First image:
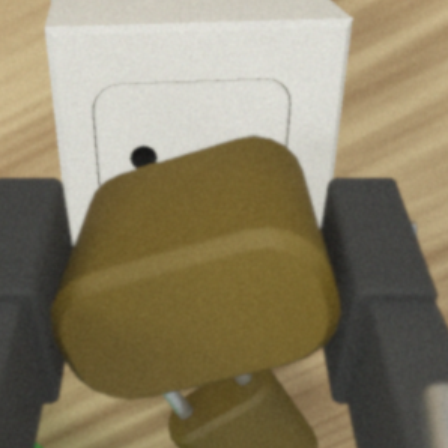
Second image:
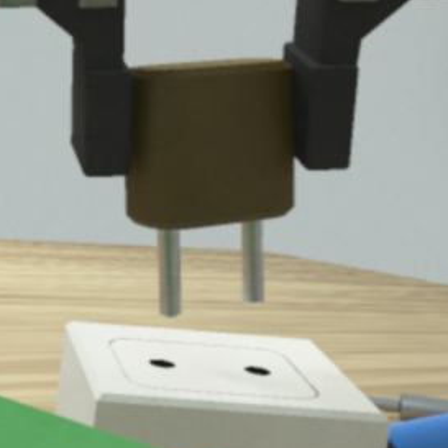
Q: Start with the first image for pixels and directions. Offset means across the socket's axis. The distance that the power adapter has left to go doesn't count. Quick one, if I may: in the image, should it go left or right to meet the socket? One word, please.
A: left

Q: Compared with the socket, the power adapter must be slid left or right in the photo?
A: Left

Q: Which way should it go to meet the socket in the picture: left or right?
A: Left

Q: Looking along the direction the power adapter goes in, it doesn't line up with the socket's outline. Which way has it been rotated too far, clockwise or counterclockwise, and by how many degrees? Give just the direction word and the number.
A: counterclockwise 19

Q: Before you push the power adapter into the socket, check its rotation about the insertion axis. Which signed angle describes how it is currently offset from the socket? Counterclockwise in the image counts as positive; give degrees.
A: +19°

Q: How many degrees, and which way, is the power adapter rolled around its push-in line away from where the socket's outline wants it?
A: 19° counterclockwise.

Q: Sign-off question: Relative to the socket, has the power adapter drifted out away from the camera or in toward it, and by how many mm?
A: In toward the camera, 4.0 mm

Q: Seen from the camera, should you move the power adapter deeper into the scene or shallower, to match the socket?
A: Deeper

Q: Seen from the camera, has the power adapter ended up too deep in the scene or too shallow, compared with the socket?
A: Too shallow

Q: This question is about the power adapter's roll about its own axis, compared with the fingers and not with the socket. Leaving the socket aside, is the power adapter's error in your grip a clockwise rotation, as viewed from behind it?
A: No

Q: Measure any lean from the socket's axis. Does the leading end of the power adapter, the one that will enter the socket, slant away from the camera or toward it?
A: away

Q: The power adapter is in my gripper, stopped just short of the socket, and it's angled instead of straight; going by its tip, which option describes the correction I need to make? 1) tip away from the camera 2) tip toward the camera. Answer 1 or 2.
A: 2

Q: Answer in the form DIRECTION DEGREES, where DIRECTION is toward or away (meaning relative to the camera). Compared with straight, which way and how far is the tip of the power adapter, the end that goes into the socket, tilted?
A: away 5

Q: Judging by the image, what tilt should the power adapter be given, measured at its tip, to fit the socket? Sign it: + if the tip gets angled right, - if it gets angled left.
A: -7°

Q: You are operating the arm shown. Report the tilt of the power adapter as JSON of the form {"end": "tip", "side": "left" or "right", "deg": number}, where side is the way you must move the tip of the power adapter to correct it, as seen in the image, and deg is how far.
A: {"end": "tip", "side": "left", "deg": 7}

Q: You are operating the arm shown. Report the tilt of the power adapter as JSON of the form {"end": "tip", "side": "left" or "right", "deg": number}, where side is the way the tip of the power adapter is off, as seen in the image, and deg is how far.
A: {"end": "tip", "side": "right", "deg": 7}
